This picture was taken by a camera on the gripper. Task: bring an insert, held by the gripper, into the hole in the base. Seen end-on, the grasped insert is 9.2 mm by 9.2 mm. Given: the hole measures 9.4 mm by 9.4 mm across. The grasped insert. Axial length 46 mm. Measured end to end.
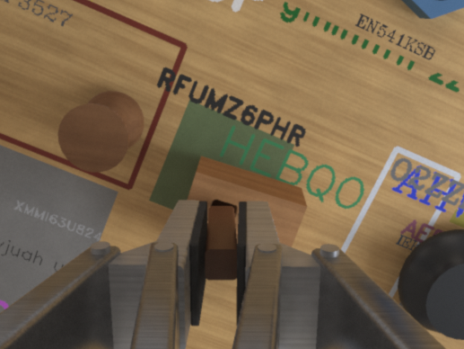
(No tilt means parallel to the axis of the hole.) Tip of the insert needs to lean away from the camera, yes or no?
No
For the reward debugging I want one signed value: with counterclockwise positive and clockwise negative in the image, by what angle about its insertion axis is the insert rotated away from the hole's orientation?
17°
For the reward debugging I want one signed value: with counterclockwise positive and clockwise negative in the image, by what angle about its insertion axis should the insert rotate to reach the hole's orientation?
-17°
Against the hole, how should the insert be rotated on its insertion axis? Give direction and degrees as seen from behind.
Clockwise 17°
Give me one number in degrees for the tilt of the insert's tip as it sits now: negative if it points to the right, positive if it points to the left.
+2°
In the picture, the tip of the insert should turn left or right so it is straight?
right
